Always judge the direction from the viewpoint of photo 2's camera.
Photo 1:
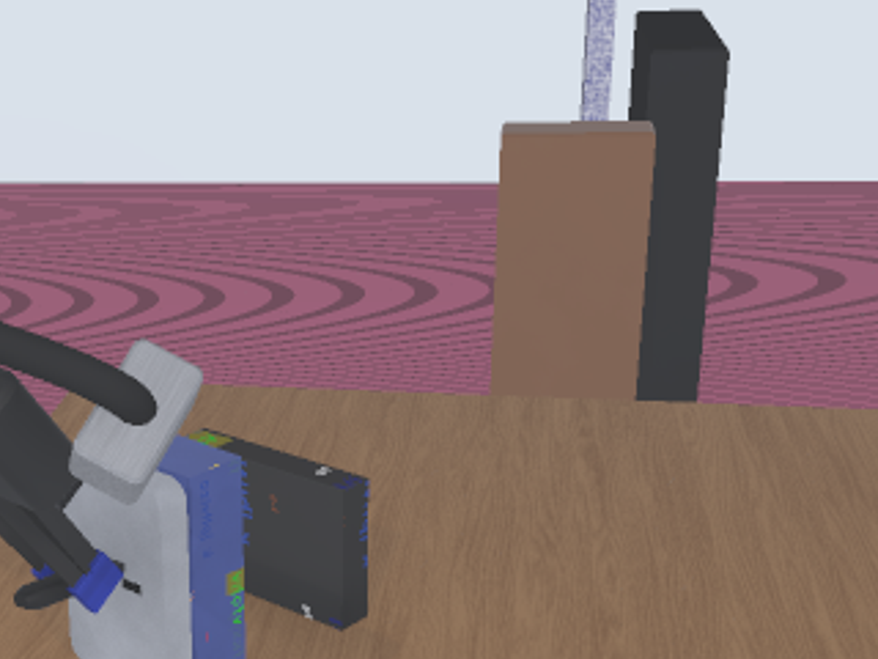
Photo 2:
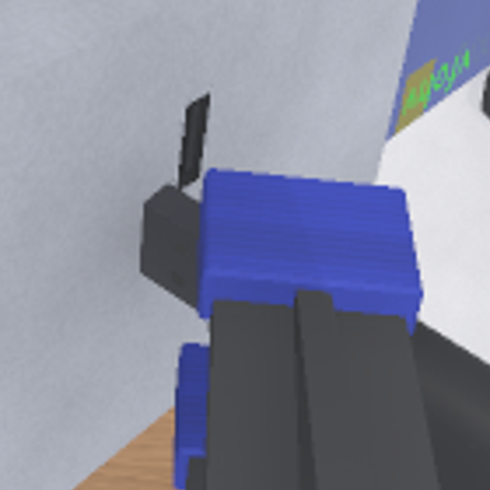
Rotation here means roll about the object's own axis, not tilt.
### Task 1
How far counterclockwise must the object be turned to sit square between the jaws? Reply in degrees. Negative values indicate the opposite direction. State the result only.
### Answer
-10
